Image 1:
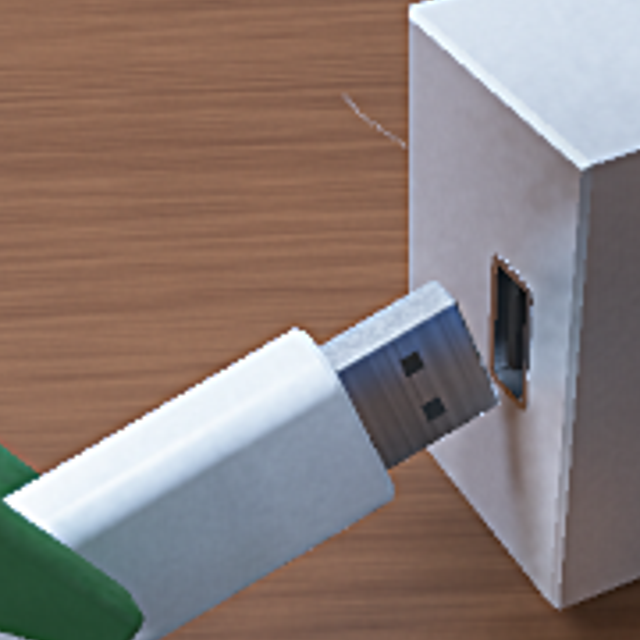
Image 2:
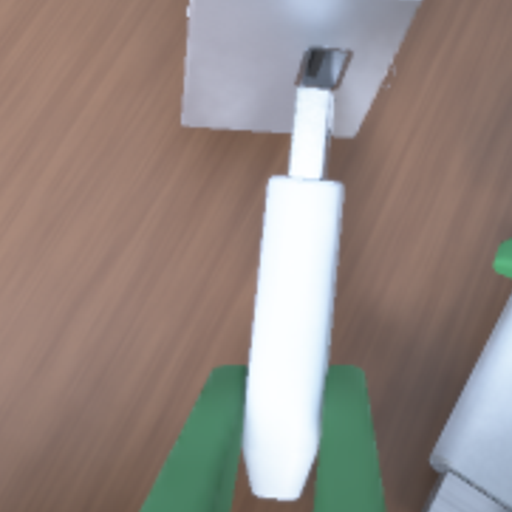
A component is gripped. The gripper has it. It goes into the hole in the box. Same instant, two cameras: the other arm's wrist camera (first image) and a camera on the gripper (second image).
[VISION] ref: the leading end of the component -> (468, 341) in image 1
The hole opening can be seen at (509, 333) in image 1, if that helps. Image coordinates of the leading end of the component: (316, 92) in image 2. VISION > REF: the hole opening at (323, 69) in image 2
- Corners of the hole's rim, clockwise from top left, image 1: (497, 262), (527, 293), (521, 403), (493, 371)
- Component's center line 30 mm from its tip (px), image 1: (168, 519)
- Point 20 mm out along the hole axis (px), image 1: (301, 405)
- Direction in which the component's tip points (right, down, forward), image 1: [0.86, -0.50, 0.07]
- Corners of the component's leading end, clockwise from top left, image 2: (296, 86), (330, 89), (334, 98), (303, 95)
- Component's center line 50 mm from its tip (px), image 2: (279, 478)
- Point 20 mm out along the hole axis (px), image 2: (319, 208)
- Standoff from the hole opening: 4 mm
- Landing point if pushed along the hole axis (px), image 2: (317, 68)
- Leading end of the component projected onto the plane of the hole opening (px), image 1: (505, 328)
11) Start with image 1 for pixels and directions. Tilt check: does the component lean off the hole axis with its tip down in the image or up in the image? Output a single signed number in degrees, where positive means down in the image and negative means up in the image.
-11
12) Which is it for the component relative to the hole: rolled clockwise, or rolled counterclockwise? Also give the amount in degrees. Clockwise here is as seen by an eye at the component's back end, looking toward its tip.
Counterclockwise, 11°
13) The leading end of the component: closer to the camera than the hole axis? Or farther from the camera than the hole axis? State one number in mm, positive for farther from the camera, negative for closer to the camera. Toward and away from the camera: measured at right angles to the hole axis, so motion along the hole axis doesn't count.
+1
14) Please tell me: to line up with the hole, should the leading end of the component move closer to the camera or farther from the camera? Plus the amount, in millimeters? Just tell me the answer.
Closer, 1 mm
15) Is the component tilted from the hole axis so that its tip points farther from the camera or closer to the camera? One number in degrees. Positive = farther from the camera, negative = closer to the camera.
-14
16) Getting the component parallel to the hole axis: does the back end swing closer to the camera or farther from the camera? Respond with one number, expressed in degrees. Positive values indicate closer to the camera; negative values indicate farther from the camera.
+14
